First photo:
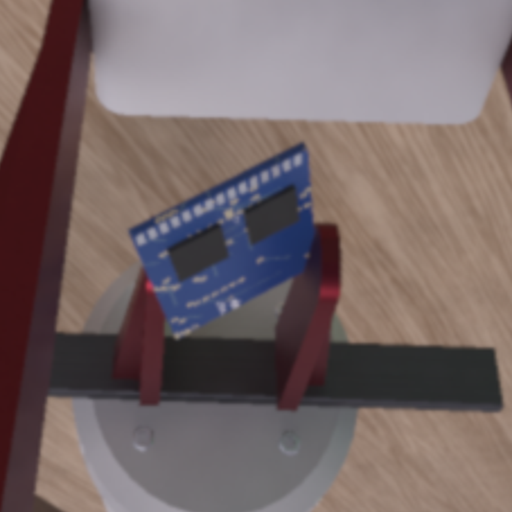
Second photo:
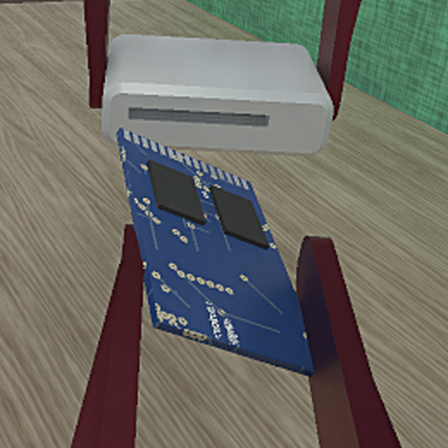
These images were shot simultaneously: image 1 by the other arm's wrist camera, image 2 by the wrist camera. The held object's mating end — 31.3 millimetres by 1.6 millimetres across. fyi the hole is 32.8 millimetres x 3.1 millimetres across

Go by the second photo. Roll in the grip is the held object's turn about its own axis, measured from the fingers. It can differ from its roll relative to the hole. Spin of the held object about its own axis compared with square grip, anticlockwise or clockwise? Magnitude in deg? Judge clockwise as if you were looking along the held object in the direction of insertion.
Clockwise, 26.5 degrees
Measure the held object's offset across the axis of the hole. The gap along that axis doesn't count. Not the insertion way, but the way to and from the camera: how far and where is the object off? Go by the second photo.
3.3 mm too close to the camera
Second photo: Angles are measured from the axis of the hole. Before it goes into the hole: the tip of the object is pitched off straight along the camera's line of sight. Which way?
Toward the lens
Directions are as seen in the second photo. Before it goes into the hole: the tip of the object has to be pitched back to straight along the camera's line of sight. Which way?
Away from the lens
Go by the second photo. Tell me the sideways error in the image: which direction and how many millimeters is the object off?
Left, 3.7 mm
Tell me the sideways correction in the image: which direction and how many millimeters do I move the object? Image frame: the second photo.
Right, 3.7 mm
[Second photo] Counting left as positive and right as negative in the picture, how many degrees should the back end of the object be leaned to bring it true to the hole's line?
7.2°
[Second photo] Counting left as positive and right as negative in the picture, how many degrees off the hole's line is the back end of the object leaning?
-7.2°
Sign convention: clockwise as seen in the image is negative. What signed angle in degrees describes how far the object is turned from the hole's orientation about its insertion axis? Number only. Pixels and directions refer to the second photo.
-26.1
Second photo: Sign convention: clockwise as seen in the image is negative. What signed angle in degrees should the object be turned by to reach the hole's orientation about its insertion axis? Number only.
26.1
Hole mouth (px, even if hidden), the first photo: (256, 84)
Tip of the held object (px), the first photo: (218, 188)
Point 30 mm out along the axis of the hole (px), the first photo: (243, 188)
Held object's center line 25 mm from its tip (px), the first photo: (232, 246)
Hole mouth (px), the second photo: (198, 117)
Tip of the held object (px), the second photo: (185, 158)
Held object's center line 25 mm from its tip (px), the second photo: (209, 235)
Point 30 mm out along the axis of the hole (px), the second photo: (206, 181)
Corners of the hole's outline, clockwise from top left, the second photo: (128, 107), (269, 115), (268, 127), (127, 119)
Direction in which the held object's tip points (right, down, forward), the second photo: [-0.13, -0.59, 0.80]
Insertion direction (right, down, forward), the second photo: [0.01, -0.51, 0.86]
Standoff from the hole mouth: 25.4 mm
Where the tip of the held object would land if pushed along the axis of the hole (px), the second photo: (181, 106)
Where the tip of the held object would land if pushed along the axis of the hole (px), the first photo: (226, 98)
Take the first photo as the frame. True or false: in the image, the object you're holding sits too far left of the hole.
True
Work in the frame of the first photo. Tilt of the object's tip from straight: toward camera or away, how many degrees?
Toward, 5.9°
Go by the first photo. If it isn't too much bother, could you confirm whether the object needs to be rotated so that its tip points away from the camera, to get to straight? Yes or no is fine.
Yes
